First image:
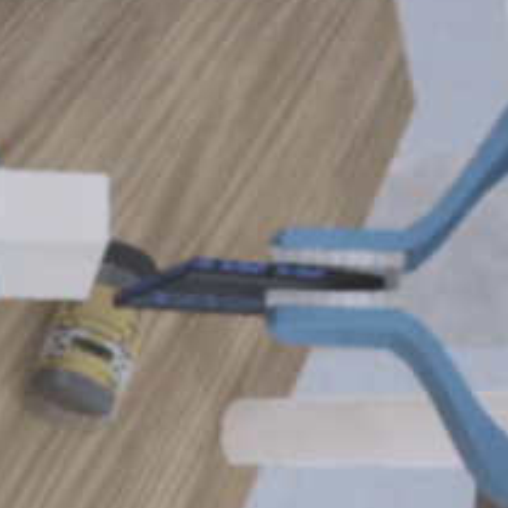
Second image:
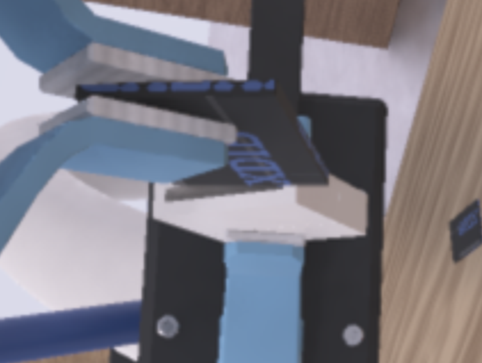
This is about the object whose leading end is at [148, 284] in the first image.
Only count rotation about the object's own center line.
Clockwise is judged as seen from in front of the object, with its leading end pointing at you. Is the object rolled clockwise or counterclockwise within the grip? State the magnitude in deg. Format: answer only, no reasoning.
2° counterclockwise
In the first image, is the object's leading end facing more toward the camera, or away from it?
toward
